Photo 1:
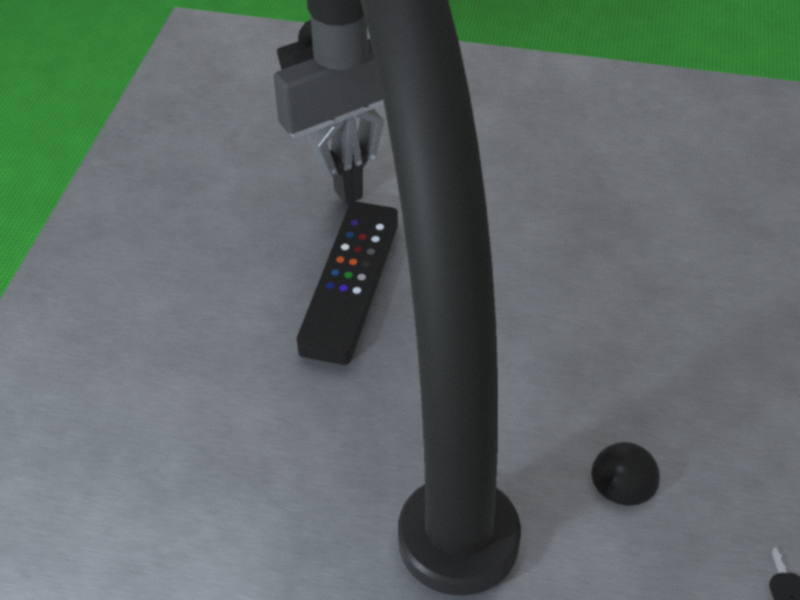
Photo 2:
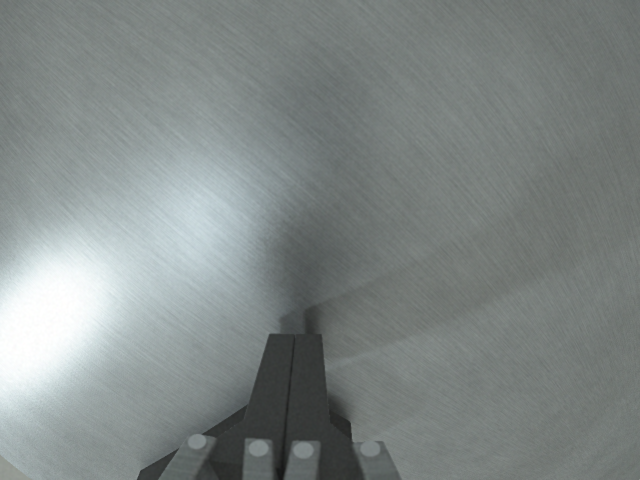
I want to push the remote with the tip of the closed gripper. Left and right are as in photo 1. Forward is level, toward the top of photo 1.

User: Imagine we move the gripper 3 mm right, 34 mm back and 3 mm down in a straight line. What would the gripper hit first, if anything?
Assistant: The remote
